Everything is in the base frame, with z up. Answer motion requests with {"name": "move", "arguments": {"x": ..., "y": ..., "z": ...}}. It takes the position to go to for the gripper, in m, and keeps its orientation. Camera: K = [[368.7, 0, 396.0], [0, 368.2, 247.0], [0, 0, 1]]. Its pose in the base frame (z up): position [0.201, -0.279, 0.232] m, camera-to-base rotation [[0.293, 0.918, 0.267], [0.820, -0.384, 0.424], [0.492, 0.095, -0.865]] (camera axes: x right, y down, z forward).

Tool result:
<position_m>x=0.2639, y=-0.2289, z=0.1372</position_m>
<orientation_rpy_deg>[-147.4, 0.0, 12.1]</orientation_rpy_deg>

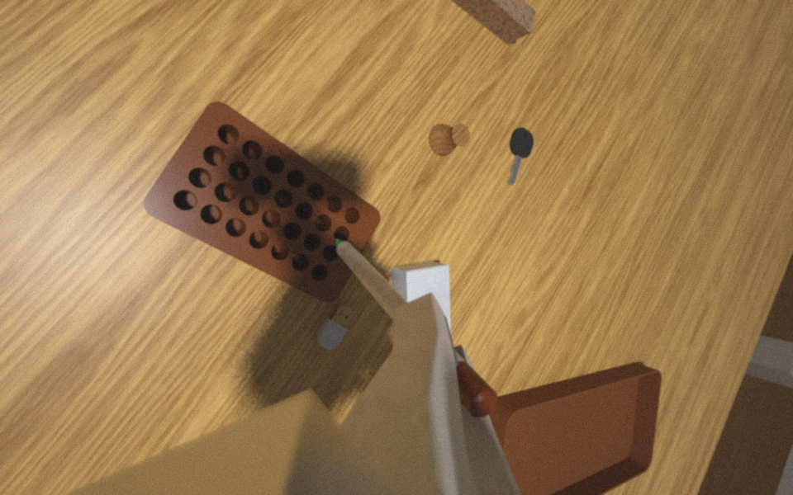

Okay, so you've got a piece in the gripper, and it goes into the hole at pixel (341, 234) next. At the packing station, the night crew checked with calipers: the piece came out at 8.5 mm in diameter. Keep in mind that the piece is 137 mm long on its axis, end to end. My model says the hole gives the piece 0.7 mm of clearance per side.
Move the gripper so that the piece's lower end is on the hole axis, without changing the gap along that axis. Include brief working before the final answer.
Now at x=0.2639, y=-0.2289, z=0.1372
Move by x=0.0001, y=0.0069, z=0.0000
x: 0.2639 + 0.0001 = 0.2640
y: -0.2289 + 0.0069 = -0.2220
z: 0.1372 + 0.0000 = 0.1372
So: {"name": "move", "arguments": {"x": 0.2640, "y": -0.2220, "z": 0.1372}}
